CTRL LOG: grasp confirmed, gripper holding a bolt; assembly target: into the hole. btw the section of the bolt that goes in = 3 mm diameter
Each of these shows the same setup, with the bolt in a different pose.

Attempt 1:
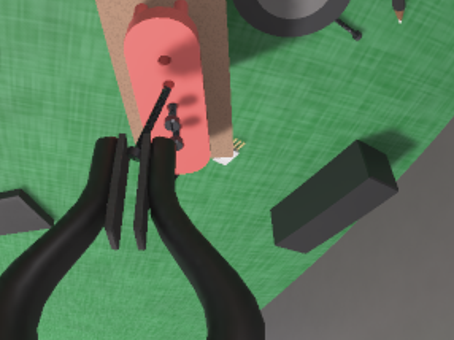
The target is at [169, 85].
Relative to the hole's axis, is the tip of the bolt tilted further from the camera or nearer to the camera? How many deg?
nearer, 23°
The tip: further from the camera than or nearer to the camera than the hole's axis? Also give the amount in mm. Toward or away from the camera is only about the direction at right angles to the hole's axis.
nearer, 5.5 mm
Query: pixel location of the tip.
[167, 88]
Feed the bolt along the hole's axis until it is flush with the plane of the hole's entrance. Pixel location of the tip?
[168, 72]

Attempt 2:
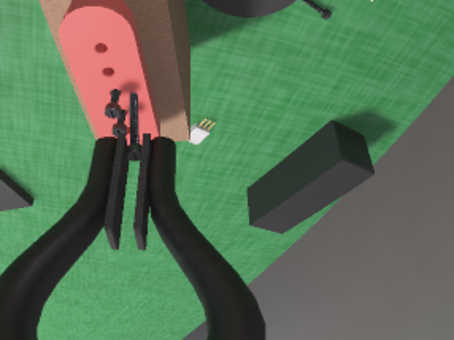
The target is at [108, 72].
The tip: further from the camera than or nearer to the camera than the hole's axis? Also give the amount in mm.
further, 2.9 mm
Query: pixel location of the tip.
[133, 94]
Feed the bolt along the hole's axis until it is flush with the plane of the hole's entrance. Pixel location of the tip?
[135, 82]

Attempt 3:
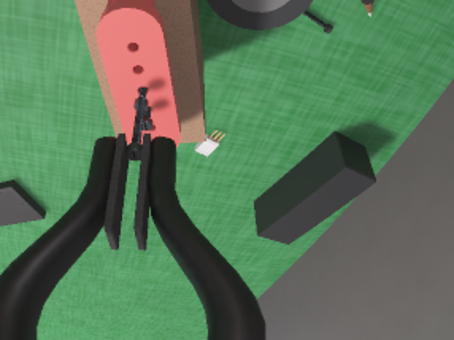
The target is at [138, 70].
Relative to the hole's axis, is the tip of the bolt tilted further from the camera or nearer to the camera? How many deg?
0°
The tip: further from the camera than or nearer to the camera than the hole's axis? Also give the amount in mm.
nearer, 3.9 mm
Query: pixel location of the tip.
[142, 98]
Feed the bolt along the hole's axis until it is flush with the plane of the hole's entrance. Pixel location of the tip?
[146, 63]

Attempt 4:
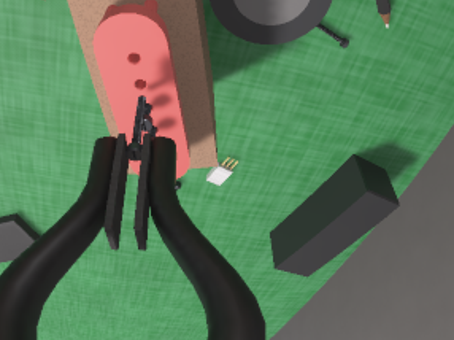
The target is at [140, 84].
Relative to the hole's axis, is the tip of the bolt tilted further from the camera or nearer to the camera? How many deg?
nearer, 5°
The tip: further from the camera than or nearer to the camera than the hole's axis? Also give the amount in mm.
further, 2.8 mm
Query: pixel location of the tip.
[142, 98]
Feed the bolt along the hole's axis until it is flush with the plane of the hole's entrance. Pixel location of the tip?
[143, 91]

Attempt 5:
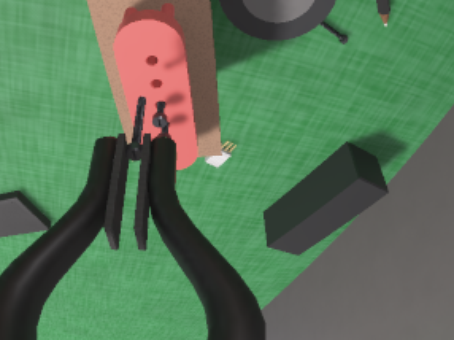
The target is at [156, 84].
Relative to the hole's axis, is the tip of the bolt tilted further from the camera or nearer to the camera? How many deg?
0°
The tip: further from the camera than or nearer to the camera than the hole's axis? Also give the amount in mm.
nearer, 2.3 mm
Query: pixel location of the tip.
[142, 98]
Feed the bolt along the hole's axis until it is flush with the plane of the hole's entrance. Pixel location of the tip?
[145, 77]

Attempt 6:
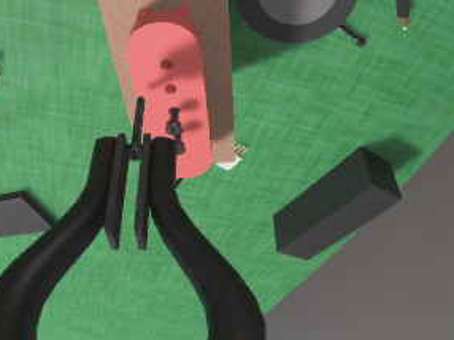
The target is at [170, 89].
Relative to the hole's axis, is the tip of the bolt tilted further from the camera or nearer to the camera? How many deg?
further, 2°
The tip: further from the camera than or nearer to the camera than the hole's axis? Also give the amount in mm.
further, 2.2 mm
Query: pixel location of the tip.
[141, 99]
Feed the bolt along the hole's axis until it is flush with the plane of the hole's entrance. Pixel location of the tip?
[142, 90]

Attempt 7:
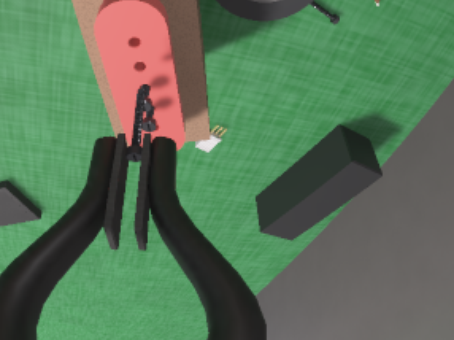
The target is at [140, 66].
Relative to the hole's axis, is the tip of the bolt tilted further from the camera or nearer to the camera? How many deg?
nearer, 9°
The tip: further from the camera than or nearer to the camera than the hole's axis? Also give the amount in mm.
further, 1.0 mm
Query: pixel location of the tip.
[141, 90]
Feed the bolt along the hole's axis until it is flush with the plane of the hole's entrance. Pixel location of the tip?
[143, 69]

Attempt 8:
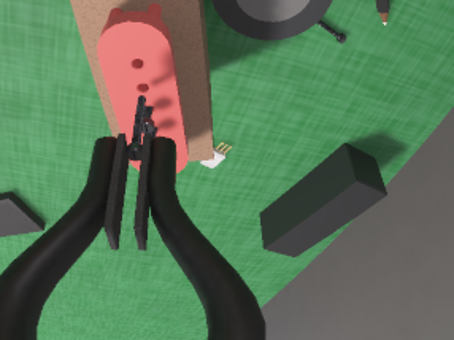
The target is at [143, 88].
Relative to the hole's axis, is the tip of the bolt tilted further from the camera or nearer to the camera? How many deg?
0°
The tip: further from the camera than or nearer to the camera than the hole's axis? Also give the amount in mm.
0.0 mm
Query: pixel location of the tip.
[142, 98]
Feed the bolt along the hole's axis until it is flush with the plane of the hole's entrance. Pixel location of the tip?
[143, 88]
